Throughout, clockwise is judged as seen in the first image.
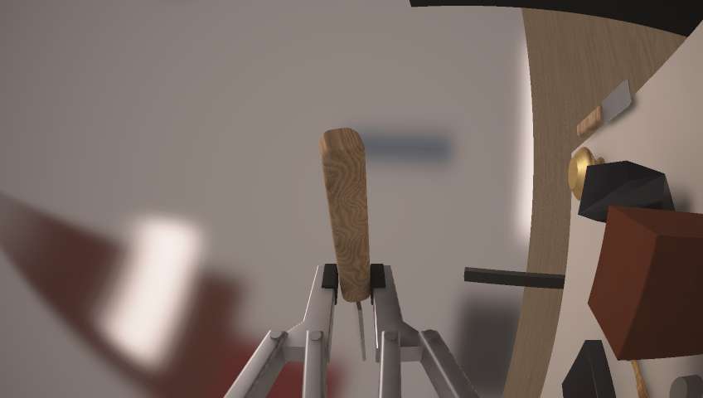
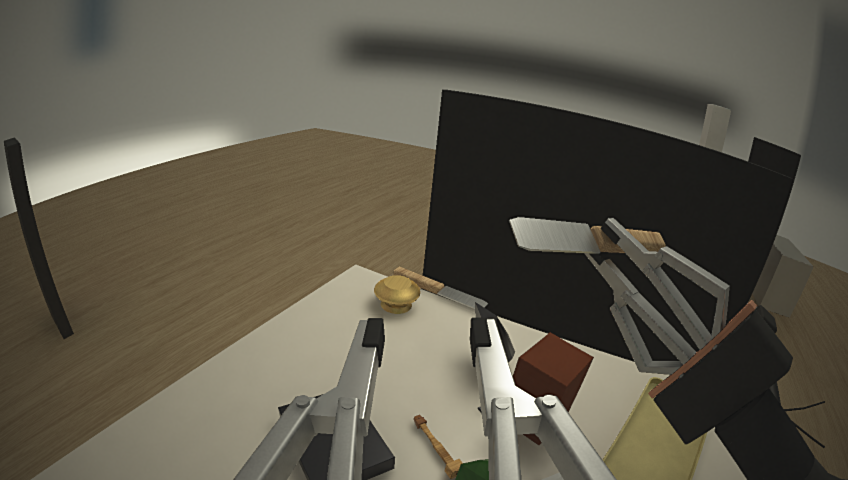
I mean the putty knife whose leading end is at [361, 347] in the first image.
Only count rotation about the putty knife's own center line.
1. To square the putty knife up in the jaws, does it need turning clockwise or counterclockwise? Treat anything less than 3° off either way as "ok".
clockwise
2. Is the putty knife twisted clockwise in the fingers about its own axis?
no
